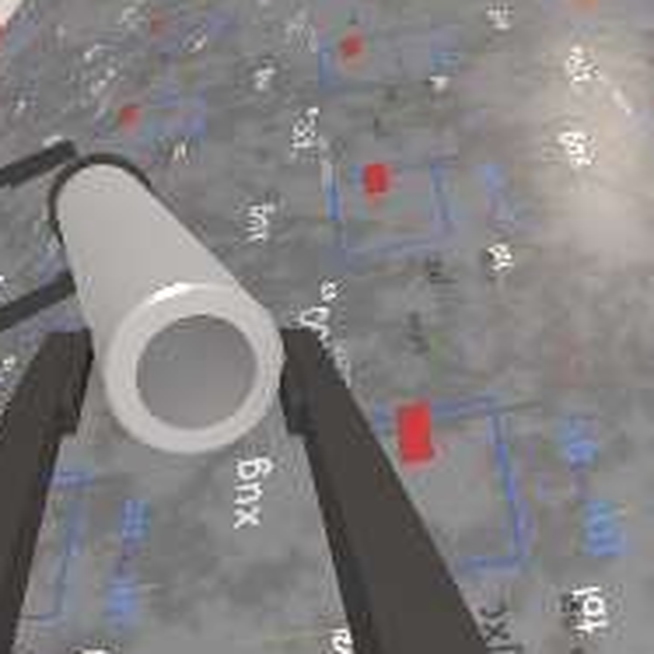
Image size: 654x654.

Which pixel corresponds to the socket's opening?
[101, 207]

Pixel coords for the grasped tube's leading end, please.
[102, 209]

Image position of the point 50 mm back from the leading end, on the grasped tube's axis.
[124, 247]

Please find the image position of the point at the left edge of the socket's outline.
[55, 208]

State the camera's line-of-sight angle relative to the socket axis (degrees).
7 degrees

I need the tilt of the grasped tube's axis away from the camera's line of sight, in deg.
12 degrees

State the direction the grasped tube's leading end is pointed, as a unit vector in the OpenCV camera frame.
[-0.20, -0.32, 0.92]

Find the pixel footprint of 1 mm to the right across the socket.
3.0

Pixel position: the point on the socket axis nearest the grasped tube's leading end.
[100, 218]

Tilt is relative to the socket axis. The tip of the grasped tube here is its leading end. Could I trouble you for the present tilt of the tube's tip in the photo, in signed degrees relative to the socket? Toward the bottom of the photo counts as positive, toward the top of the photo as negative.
-4°

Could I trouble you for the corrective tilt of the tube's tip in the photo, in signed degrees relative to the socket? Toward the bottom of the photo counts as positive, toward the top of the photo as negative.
+4°

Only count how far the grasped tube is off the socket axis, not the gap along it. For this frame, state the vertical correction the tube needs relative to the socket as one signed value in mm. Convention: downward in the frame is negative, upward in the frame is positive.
-3 mm

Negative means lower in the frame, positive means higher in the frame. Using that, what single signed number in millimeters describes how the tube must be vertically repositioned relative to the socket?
-3 mm
